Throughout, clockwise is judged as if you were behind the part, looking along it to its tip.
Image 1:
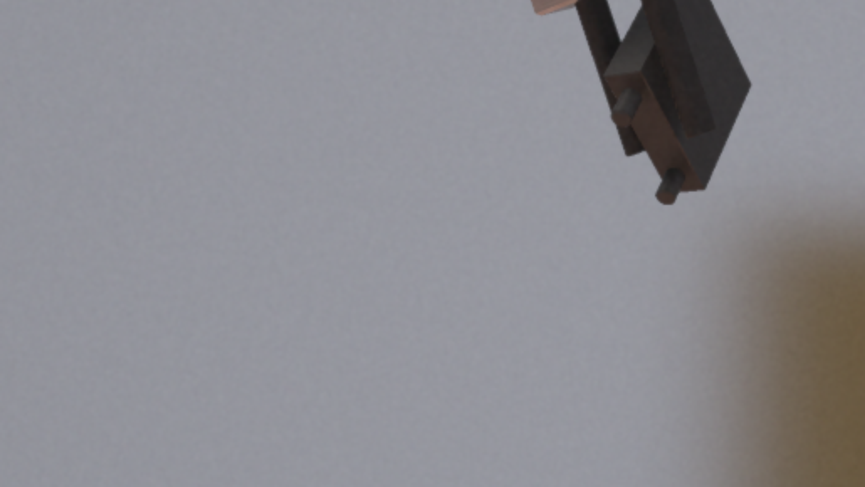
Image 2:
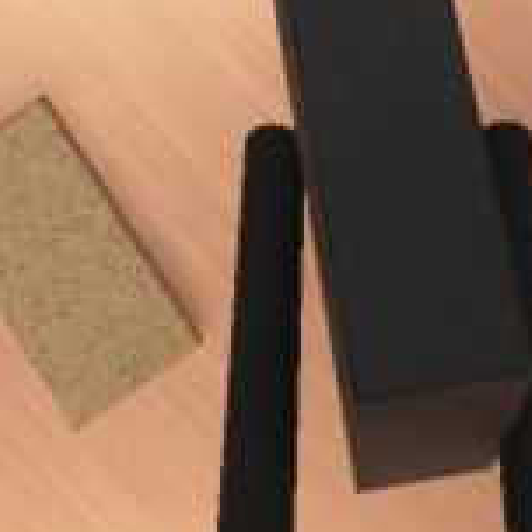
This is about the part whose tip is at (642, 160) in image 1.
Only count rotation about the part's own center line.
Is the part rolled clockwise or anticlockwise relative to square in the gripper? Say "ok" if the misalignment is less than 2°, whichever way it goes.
Anticlockwise
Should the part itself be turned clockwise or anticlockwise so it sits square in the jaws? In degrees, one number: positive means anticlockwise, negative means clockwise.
-9
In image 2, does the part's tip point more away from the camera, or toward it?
Away
